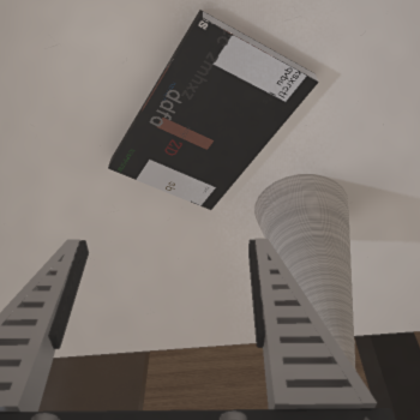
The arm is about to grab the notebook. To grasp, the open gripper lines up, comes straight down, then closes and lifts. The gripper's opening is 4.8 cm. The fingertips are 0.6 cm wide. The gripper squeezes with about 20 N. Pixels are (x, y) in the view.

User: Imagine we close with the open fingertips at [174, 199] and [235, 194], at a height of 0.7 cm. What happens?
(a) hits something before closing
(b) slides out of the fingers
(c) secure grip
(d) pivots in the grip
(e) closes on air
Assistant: b
